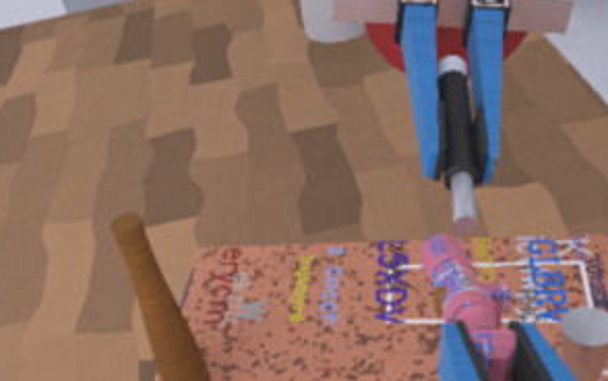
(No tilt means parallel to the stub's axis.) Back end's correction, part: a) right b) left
b
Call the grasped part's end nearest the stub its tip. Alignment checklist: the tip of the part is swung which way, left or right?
left
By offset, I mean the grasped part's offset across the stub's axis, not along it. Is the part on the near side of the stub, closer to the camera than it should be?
No
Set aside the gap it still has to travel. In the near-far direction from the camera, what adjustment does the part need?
Move it nearer the camera.
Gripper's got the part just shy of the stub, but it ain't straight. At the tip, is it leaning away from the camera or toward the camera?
Away
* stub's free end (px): (465, 224)
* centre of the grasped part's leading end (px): (440, 252)
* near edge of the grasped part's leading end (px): (438, 234)
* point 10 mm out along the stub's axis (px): (467, 246)
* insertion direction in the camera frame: [0.13, -0.69, 0.71]
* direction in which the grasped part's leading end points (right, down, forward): [-0.01, -0.48, 0.88]
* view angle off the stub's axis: 40°
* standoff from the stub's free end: 4 mm
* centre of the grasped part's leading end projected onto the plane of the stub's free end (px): (440, 244)
